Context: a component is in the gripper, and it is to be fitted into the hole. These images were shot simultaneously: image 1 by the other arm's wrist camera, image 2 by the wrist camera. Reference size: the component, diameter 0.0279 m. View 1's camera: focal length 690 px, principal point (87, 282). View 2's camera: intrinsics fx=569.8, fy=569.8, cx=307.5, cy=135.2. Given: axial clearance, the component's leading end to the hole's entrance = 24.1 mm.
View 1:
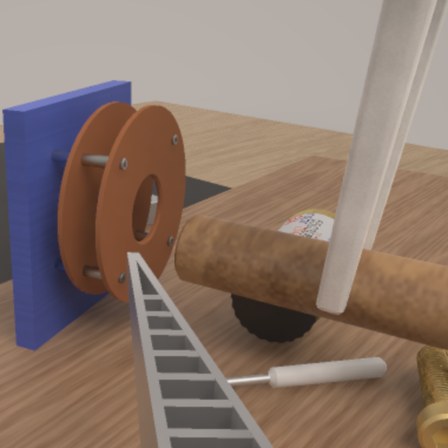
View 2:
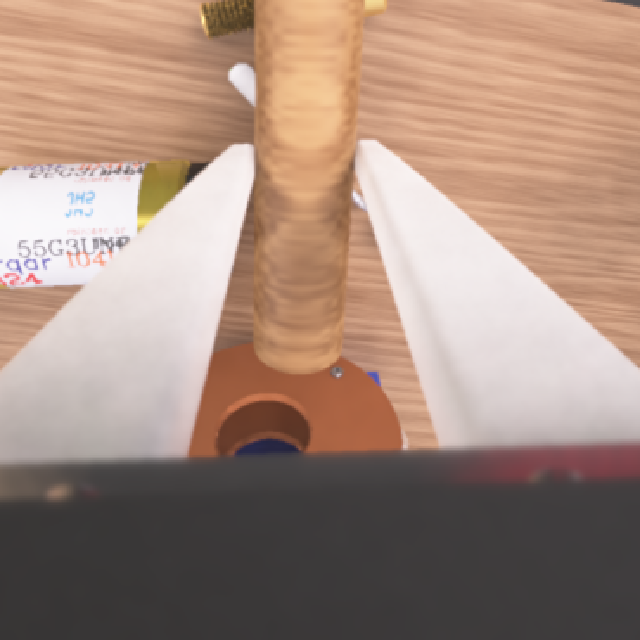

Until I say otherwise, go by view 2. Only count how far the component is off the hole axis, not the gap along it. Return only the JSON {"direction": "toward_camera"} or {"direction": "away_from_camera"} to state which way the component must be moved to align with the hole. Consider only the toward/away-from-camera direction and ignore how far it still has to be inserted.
{"direction": "toward_camera"}
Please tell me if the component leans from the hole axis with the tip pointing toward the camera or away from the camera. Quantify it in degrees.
toward, 1 deg
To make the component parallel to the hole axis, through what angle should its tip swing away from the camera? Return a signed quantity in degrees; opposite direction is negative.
1
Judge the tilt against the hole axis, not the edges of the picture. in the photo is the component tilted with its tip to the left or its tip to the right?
left
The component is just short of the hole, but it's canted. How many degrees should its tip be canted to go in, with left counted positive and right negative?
-3°
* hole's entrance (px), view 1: (147, 209)
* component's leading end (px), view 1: (188, 247)
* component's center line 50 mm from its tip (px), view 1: (309, 275)
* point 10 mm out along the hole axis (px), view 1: (168, 213)
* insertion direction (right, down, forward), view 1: [-0.87, -0.19, 0.46]
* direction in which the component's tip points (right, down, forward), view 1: [-0.84, -0.24, 0.49]
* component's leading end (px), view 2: (298, 346)
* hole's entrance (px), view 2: (263, 430)
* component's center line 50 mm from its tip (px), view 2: (303, 200)
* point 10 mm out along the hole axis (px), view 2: (261, 406)
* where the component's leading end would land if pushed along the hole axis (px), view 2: (300, 406)
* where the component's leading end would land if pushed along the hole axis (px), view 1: (135, 237)
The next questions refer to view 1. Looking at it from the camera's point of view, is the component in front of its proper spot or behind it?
front
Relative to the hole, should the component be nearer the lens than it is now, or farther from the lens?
Farther
